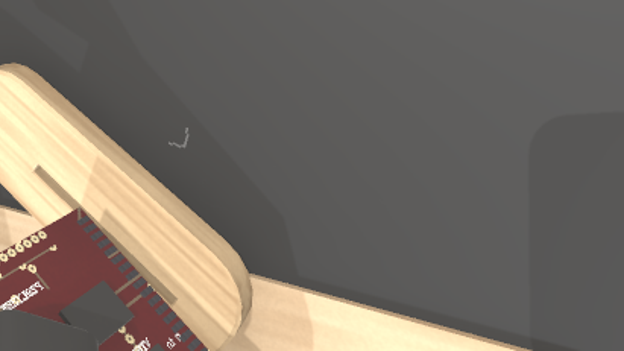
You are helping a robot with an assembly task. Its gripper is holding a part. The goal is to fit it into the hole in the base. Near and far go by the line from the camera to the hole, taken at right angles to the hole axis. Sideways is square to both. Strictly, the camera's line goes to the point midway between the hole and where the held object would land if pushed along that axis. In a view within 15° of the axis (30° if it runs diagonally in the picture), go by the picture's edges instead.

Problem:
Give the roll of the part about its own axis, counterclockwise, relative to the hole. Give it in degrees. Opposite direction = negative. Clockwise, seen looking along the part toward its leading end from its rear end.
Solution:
0
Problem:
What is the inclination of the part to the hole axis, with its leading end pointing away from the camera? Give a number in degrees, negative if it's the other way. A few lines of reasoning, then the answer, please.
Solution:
If it were straight, the part would be seen about 41° from end-on
It's seen about 44° from end-on
Its rear end leans 44 - 41 = 3° away from the camera, so its leading end points toward the camera
Answer: -3
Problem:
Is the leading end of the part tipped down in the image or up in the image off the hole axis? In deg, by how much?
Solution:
Down, 6 degrees
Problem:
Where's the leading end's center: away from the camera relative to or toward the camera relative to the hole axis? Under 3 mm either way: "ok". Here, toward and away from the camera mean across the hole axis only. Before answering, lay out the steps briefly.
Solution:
Leading end at [149, 287], hole at [100, 231]
Gap along the axis ≈ 14.6 mm
Pushed straight in, it lands at [180, 254]
Its miss has a component of 46.4 px toward the camera
Scale that way ≈ 3.51 px/mm
Offset = 46.4 / 3.51 = 13.2 mm
Answer: Toward
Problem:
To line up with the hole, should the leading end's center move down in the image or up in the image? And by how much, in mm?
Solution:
Up, 14.6 mm
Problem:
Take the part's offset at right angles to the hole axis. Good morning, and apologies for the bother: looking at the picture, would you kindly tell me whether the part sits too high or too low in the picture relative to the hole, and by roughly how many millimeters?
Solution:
Too low, by 14.6 mm
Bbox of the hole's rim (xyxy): [32, 164, 176, 306]
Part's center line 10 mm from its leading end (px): [120, 310]
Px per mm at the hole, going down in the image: 4.7
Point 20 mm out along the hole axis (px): [52, 272]
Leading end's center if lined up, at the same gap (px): [66, 260]
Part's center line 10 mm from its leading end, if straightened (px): [125, 313]
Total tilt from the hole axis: 6 degrees
